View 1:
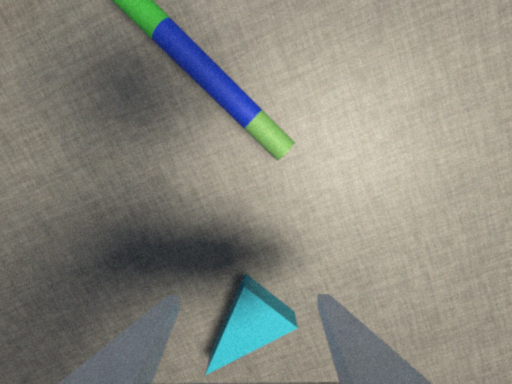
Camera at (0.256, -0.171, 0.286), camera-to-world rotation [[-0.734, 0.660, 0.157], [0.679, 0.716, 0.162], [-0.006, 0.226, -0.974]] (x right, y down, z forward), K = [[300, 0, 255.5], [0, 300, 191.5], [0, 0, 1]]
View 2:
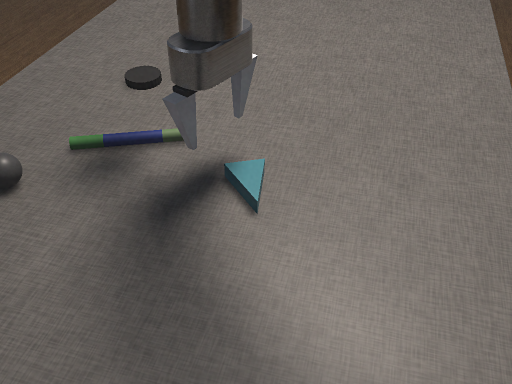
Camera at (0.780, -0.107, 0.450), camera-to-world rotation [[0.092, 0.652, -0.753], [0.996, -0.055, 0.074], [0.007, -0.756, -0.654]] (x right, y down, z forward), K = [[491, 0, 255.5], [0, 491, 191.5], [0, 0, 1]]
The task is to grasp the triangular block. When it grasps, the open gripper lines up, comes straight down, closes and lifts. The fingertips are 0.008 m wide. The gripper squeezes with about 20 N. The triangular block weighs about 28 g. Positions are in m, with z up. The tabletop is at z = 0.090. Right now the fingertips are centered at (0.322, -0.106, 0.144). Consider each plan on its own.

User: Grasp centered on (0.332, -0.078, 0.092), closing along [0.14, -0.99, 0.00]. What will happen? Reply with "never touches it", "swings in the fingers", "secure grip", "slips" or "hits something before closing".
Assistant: secure grip

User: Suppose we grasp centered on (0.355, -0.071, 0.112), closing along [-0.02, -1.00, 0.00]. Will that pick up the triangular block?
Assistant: No.

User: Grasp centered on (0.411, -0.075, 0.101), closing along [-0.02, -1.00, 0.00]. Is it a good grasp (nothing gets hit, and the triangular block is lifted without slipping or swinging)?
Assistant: No.

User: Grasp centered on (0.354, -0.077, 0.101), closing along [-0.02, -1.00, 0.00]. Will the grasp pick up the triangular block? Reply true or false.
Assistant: true

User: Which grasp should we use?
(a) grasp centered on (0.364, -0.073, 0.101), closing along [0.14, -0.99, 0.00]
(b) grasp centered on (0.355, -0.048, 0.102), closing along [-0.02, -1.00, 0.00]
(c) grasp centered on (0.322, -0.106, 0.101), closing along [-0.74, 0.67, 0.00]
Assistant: (a)

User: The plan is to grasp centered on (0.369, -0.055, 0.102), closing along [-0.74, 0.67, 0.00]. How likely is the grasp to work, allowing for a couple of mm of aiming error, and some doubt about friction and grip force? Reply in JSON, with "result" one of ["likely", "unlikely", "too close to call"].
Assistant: {"result": "likely"}

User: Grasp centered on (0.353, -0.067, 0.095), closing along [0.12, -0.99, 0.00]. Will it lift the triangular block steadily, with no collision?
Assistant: Yes.

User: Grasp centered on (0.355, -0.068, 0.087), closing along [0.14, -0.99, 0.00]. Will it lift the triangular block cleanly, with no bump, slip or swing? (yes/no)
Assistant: no
